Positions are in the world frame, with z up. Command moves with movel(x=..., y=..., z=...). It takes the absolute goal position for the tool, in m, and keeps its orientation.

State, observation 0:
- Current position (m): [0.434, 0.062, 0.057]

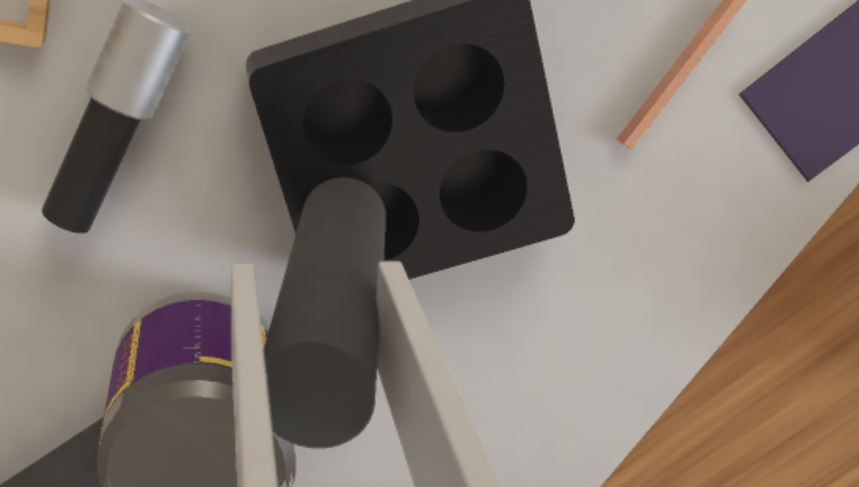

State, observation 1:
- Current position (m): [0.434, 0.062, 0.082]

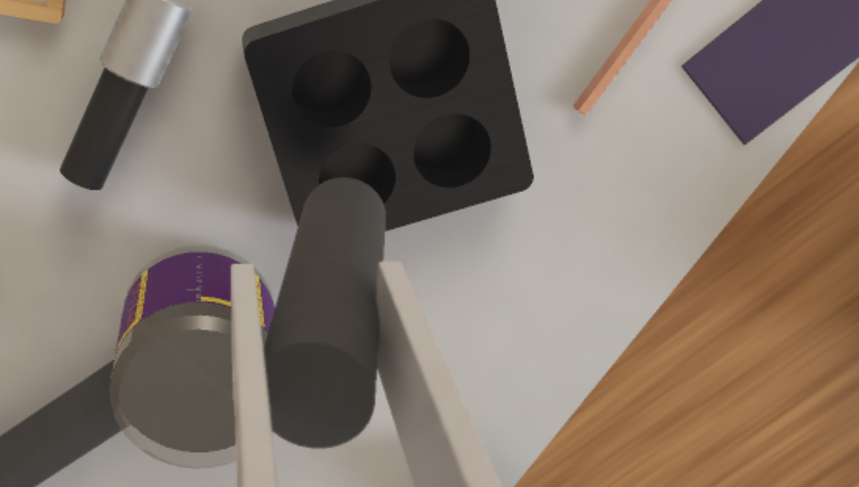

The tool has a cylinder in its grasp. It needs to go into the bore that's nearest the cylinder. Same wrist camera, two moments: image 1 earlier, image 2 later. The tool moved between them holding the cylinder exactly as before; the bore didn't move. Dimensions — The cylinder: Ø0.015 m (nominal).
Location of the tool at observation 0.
[0.434, 0.062, 0.057]
